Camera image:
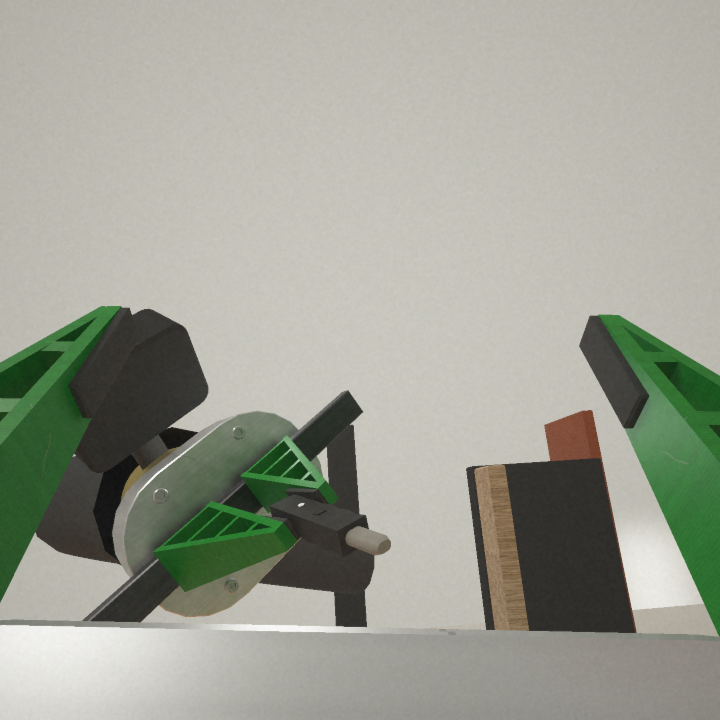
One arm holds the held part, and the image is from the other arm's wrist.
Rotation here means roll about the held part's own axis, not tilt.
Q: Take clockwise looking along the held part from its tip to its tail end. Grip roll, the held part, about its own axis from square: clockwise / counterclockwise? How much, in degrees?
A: Clockwise, 19.9°
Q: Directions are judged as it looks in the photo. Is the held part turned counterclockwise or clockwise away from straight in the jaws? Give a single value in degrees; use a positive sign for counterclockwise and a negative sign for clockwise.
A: -19.9
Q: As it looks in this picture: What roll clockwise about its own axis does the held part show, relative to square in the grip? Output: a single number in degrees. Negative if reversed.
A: 19.9
